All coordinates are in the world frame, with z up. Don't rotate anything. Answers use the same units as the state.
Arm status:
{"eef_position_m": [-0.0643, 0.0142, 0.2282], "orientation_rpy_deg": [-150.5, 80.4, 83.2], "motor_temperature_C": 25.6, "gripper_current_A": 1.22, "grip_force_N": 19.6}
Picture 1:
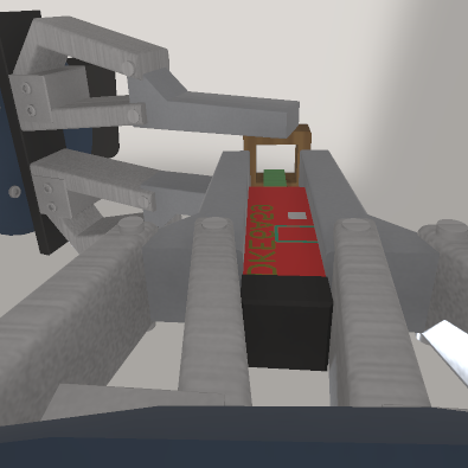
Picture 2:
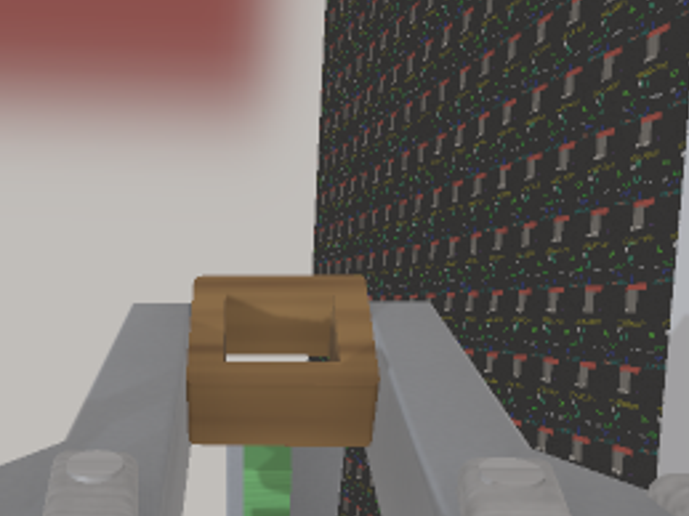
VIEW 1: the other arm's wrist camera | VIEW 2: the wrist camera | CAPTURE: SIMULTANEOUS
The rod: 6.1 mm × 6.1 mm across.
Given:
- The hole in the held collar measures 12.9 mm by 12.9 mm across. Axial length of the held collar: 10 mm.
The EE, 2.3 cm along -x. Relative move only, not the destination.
[-0.0230, 0.0000, 0.0000]
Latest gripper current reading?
1.22 A
